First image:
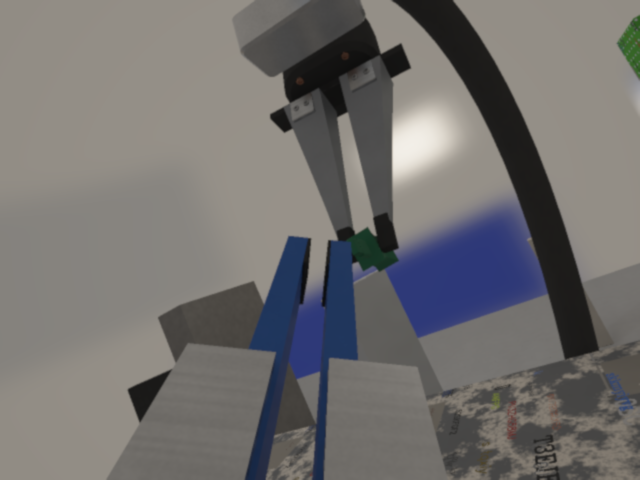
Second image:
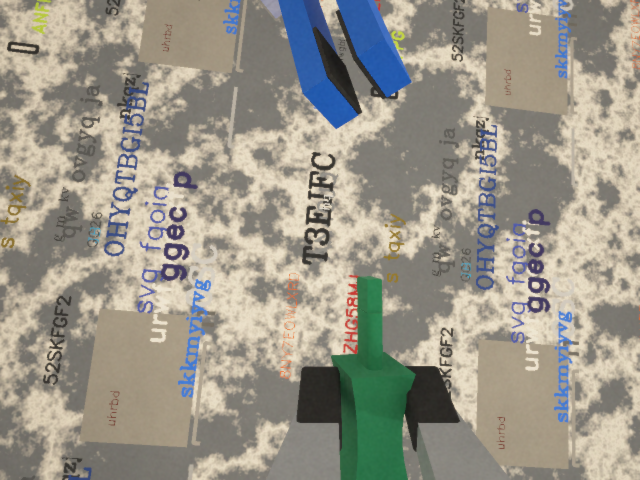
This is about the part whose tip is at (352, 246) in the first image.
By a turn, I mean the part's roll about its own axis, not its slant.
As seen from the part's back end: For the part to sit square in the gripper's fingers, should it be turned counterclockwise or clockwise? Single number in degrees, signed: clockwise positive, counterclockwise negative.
-13
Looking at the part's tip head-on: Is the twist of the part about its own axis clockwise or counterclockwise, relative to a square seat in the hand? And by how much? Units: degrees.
13° counterclockwise
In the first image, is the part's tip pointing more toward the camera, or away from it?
Toward
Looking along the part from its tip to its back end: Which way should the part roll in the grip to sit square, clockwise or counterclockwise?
Clockwise
